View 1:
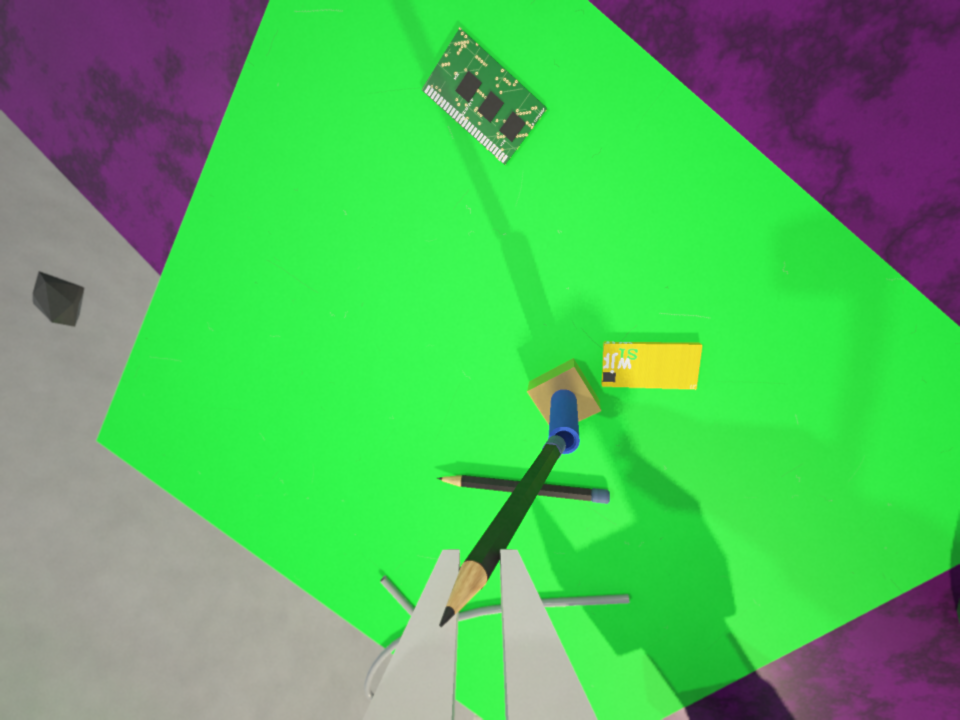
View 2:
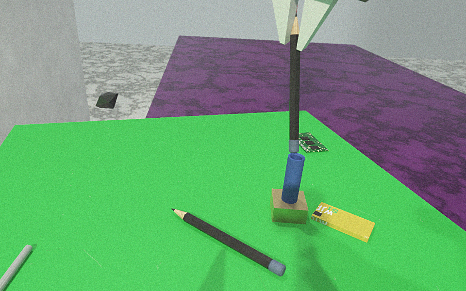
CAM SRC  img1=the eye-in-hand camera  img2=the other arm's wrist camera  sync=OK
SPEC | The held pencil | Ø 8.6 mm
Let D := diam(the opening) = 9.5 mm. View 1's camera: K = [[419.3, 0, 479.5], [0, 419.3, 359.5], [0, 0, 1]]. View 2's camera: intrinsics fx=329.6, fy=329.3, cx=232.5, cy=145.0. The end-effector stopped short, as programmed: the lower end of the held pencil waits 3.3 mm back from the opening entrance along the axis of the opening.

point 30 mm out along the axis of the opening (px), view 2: (302, 123)
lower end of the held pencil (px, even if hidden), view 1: (556, 443)
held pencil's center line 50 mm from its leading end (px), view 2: (294, 92)
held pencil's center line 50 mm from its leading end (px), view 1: (524, 494)
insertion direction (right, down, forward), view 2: [-0.06, 0.89, 0.45]
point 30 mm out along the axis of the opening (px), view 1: (563, 479)

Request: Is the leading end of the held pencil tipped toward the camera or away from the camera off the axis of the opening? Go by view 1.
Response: away
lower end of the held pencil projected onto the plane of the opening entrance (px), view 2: (293, 155)
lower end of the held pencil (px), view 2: (293, 152)

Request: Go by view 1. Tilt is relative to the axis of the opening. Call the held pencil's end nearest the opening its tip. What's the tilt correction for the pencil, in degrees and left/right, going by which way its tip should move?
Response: 11.9° left

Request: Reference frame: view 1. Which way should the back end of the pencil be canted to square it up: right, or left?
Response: It should be canted right.
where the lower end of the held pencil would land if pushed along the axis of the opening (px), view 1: (556, 439)
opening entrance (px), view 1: (563, 440)
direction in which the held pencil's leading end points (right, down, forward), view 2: [0.03, 0.98, 0.22]
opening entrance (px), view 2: (296, 156)

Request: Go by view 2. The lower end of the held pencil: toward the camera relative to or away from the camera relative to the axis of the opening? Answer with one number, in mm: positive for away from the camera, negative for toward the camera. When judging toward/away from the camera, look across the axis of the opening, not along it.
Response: 1.2
